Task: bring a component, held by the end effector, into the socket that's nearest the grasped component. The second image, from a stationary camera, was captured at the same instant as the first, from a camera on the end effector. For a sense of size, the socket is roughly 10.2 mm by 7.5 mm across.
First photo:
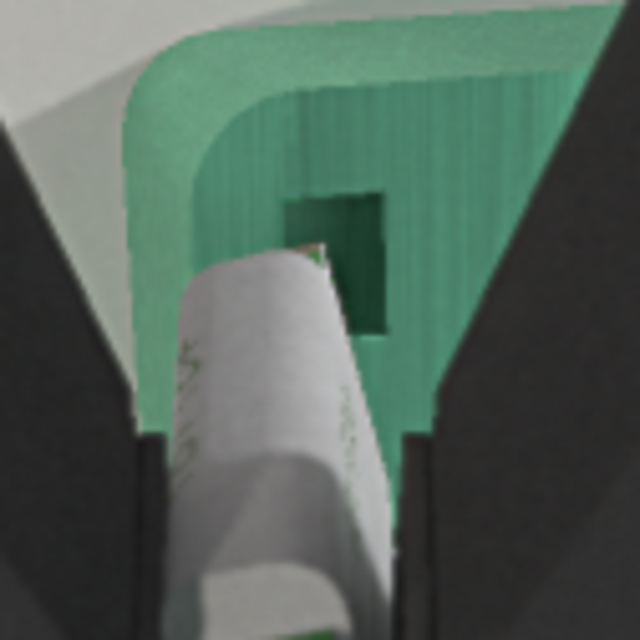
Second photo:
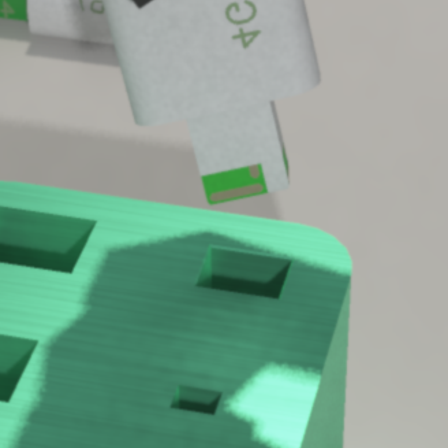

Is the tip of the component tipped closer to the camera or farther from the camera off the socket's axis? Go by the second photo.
Closer
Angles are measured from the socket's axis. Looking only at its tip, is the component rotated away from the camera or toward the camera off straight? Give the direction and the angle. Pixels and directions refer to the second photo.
Toward the camera, 17°
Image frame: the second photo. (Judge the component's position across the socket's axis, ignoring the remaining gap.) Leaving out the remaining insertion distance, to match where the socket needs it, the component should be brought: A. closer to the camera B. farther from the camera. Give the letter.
A
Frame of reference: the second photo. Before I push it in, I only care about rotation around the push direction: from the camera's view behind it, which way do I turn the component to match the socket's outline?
Clockwise
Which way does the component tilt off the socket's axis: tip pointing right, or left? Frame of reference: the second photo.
Right
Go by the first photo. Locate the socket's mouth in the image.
[335, 269]
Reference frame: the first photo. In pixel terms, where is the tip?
[287, 313]
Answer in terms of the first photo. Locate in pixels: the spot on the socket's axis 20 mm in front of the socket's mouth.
[408, 339]
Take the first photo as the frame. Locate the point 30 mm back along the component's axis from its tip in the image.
[288, 579]
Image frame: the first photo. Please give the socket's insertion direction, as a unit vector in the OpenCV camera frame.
[-0.22, -0.44, 0.87]
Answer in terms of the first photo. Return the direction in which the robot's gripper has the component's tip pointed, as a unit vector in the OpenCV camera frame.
[0.00, -0.69, 0.73]
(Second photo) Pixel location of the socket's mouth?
[244, 271]
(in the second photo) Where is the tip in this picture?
[249, 186]
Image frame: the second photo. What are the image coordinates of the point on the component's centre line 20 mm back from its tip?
[210, 27]
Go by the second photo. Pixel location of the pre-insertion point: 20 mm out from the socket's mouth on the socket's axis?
[243, 135]
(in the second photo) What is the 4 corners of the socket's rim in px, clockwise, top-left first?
[210, 245], [292, 258], [278, 297], [195, 284]
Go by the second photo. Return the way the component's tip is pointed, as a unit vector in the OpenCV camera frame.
[0.22, 0.88, 0.42]
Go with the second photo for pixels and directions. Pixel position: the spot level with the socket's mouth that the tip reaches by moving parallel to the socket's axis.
[249, 242]
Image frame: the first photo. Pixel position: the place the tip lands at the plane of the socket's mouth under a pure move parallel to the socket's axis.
[261, 284]
